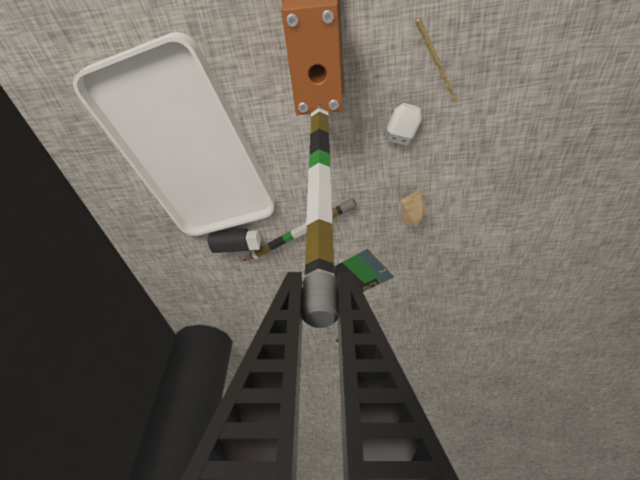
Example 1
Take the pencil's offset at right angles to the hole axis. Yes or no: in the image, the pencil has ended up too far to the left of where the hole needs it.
No

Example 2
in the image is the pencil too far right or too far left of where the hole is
too far right

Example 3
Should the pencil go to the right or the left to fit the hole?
It should go to the left.

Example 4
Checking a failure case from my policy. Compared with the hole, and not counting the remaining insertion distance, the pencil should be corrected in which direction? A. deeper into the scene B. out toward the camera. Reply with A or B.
B

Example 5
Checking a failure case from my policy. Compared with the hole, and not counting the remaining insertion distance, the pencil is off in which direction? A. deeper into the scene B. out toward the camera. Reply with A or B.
A

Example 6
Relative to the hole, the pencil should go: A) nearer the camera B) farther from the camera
A
